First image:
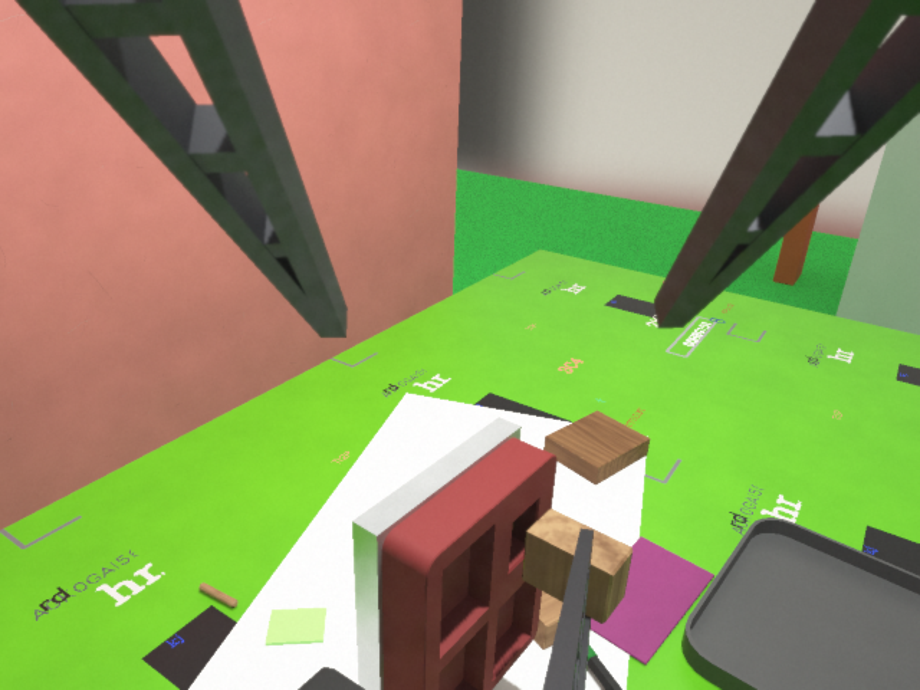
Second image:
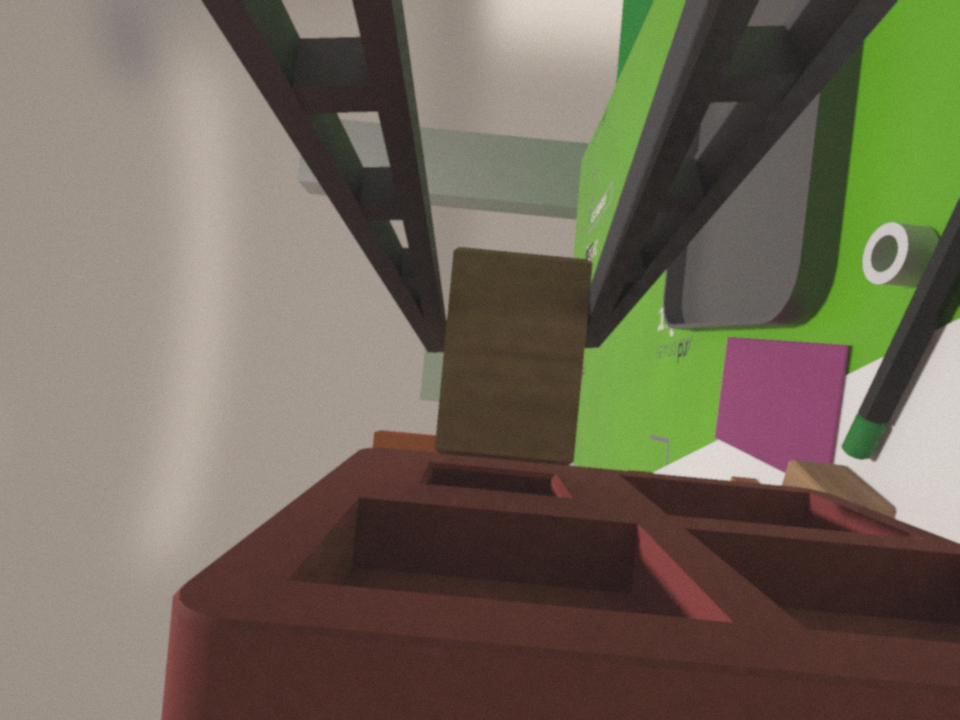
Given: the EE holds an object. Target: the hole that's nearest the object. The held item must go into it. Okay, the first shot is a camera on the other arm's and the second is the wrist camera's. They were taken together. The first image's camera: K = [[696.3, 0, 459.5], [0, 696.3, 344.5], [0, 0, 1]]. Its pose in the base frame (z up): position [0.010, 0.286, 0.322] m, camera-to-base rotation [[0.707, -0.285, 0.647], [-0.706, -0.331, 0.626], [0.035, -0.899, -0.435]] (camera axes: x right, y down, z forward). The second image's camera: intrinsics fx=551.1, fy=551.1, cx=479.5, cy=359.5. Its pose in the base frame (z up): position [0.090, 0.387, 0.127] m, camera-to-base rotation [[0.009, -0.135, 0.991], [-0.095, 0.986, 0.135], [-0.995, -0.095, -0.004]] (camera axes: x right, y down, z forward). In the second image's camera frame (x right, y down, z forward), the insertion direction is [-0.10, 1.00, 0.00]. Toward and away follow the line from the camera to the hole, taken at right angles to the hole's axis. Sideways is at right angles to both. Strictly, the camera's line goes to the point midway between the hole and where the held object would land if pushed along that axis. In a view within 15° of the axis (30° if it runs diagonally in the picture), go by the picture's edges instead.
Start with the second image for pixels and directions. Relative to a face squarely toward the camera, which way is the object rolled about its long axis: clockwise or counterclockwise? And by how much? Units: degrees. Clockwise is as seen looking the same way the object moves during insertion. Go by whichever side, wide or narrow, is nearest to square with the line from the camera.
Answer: counterclockwise, 3 deg
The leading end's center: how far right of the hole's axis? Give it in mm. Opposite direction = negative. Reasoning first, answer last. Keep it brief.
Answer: Leading end at (501, 452), hole at (493, 478)
Gap along the axis ≈ 5.4 mm
Pushed straight in, it lands at (498, 478)
Its miss has a component of 5.0 px right
Scale that way ≈ 4.96 px/mm
Offset = 5.0 / 4.96 = 1.0 mm
Final answer: +1.0
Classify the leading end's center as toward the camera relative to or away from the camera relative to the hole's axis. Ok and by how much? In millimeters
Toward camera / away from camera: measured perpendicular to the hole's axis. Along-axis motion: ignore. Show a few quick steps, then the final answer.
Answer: The second image: leading end at (501, 452), hole at (493, 478)
The first image: leading end at (535, 542), hole at (524, 535)
Let g be the gap along the axis, d the offset away from the second image's camera, and s the offset to the right in the second image
s ≈ 1.0 mm
In the second image it looks 5.3 mm out along the axis: 0.98 g + 0.21 d = 5.3
In the first image it looks 0.6 mm across the axis (down is positive): -0.66 d + 0.75 s = 0.6
Solving: g = 5.4 mm, d = 0.2 mm
Final answer: away, 0.2 mm
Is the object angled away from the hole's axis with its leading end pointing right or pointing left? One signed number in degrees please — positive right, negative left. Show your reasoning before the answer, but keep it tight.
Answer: Leading end at (501, 452)
30 mm back along its center line: (515, 304)
If it were straight, that would be at (515, 304)
The difference has a component of 0.0 px right
At about 4.96 px/mm, that's 0.0 / 4.96 = 0.0 mm
Its rear end leans asin(0.0 / 30) = 0° that way
Final answer: 0
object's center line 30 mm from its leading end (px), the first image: (599, 576)
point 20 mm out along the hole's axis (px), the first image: (565, 557)
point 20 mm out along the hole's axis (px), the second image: (503, 379)
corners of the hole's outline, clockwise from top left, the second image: (433, 463), (552, 474), (566, 496), (424, 482)
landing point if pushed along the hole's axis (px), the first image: (524, 537)
